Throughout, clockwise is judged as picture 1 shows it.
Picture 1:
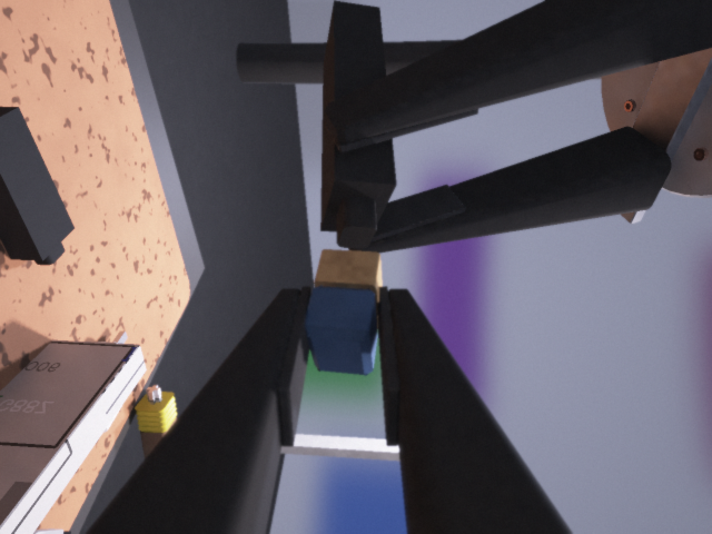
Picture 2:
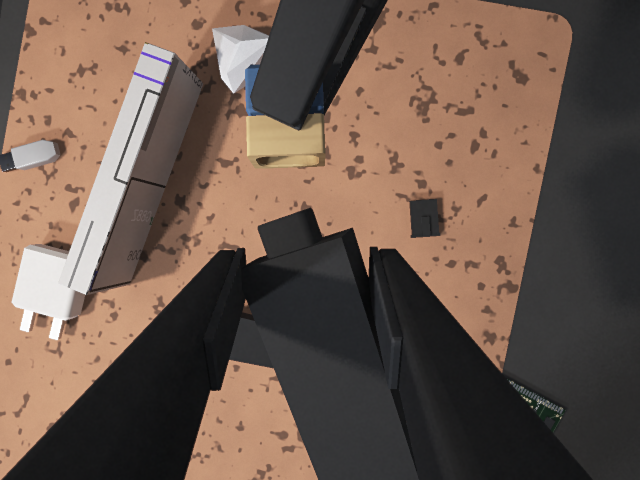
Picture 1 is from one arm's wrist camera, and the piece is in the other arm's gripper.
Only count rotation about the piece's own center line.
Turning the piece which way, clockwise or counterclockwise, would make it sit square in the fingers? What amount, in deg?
Counterclockwise, 15 degrees
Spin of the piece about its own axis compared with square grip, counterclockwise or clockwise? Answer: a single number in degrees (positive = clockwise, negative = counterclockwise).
15
